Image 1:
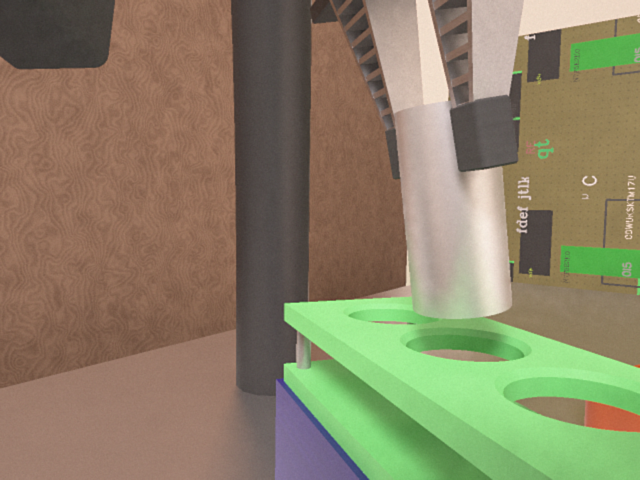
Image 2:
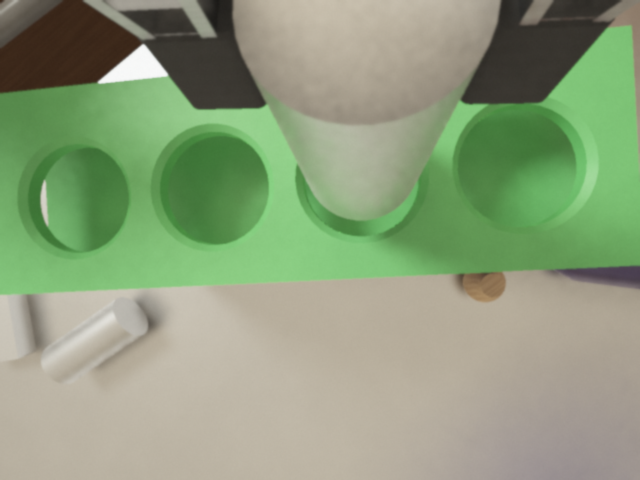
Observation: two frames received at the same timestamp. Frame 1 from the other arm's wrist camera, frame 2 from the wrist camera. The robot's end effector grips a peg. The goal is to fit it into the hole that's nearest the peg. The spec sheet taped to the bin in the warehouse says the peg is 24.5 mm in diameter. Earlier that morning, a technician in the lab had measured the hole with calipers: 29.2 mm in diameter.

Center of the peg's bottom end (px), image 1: (461, 305)
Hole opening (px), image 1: (463, 342)
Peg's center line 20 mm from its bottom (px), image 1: (454, 227)
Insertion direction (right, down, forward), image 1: [-0.02, 1.00, 0.07]
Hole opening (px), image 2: (361, 176)
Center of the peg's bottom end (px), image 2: (361, 165)
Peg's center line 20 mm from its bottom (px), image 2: (361, 128)
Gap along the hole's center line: 9.7 mm
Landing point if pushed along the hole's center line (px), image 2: (361, 172)
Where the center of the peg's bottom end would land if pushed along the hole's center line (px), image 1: (459, 342)

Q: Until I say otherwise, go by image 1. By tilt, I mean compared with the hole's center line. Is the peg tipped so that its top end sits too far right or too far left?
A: left

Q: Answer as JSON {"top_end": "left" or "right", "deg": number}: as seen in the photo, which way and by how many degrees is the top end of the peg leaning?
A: {"top_end": "left", "deg": 6}

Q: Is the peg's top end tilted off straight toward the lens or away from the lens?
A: Toward the lens, 4 degrees.

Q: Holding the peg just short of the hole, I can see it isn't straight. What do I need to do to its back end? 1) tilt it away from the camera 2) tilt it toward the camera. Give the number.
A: 1

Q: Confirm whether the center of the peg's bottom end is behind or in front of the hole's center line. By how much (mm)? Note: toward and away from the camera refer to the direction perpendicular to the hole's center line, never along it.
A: 0.5 mm in front
